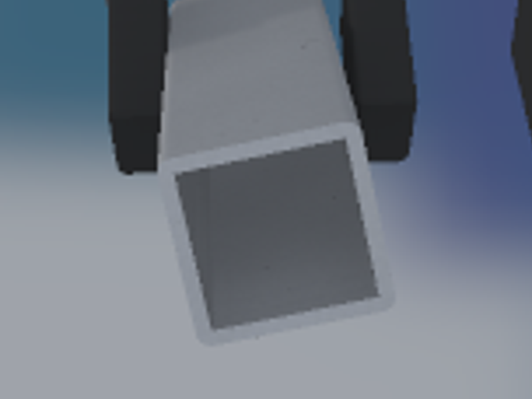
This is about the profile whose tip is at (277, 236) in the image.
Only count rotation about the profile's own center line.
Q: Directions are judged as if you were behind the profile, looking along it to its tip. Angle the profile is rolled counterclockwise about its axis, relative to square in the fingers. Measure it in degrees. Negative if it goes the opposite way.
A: -10
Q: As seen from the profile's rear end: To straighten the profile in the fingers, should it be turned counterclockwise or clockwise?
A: Counterclockwise
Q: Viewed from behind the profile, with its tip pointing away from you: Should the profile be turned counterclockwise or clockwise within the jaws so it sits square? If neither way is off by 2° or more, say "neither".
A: Counterclockwise
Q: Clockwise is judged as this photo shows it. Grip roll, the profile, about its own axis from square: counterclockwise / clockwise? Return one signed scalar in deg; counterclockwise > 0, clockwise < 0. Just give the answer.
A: 10
